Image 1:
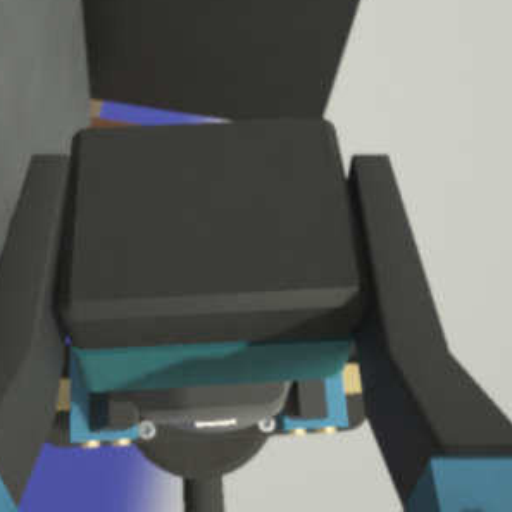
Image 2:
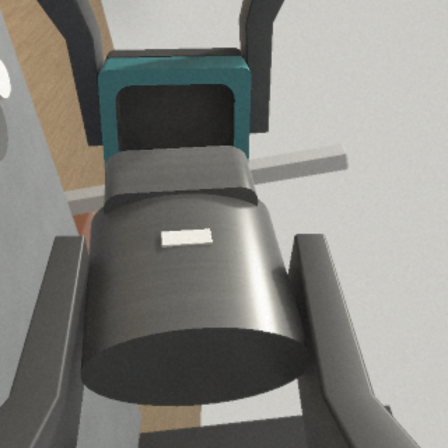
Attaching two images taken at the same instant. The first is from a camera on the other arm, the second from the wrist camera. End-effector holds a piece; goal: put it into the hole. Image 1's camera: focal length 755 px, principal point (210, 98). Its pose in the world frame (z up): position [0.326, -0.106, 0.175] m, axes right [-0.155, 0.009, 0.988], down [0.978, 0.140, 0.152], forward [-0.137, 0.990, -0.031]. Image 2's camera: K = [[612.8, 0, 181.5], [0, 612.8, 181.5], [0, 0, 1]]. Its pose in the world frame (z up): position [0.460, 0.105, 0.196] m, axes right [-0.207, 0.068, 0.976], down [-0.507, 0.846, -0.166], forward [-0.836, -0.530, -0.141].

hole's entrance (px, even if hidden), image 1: (209, 290)
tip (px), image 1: (207, 352)
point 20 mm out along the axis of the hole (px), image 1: (208, 345)
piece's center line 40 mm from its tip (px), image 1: (214, 386)
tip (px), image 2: (176, 186)
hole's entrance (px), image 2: (175, 126)
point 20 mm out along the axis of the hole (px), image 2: (176, 155)
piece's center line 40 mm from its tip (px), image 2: (193, 340)
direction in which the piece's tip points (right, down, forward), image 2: [-0.07, -0.59, 0.80]
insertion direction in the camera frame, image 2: [-0.01, -0.41, 0.91]
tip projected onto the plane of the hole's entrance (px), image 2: (175, 136)
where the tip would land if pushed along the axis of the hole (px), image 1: (207, 272)
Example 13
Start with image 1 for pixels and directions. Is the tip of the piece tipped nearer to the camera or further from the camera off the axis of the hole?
nearer
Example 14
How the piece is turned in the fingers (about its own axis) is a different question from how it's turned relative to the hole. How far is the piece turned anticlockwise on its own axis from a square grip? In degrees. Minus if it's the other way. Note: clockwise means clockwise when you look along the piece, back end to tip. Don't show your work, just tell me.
0
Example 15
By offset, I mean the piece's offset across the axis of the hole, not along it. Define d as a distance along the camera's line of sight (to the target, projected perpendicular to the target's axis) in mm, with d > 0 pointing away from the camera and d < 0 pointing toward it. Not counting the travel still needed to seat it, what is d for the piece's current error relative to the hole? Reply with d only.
2.9
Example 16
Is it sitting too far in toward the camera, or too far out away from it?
Too far out away from it
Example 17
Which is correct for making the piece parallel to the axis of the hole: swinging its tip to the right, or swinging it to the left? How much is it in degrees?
right, 2 degrees
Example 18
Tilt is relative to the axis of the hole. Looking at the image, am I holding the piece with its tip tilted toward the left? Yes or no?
Yes
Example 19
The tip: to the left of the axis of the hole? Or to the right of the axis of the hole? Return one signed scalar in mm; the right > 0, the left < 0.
-0.2
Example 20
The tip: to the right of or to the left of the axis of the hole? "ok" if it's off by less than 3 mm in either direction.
ok
